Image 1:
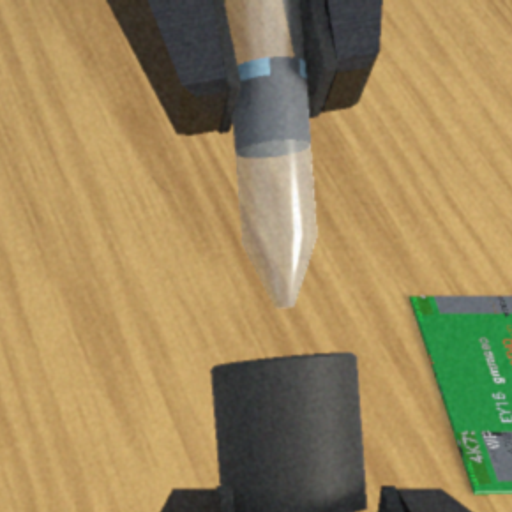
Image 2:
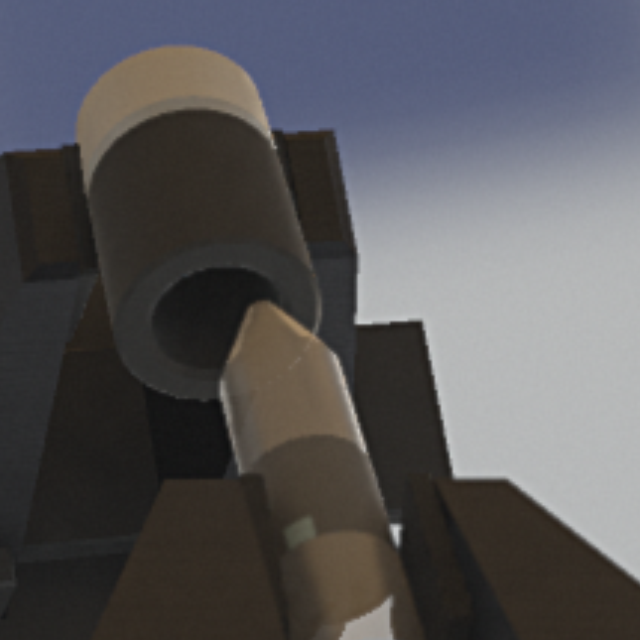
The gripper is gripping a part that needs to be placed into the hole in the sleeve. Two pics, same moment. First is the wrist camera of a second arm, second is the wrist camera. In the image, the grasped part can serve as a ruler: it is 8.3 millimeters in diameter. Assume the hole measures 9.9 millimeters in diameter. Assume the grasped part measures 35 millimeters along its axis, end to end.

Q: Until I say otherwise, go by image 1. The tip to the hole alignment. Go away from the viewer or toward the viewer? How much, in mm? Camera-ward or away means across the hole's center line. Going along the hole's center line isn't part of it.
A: 6 mm toward
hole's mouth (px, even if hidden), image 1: (282, 359)
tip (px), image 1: (284, 307)
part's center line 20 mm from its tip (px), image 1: (271, 125)
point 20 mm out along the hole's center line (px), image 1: (268, 171)
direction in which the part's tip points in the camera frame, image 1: [0.09, 0.99, 0.08]
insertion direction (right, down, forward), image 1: [0.09, 0.99, 0.08]
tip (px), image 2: (261, 312)
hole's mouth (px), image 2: (218, 323)
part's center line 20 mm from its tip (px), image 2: (315, 509)
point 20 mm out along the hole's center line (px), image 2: (265, 510)
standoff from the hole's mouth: 6 mm
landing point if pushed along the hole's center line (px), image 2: (246, 260)
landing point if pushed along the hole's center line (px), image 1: (288, 362)
